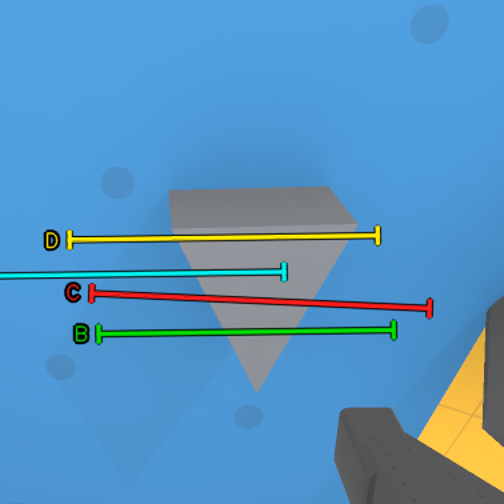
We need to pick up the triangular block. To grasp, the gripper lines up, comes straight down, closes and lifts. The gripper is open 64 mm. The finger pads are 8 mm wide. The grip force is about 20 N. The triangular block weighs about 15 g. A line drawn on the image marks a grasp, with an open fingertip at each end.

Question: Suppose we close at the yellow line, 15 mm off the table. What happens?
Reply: It's held firmly, and lifts cleanly.
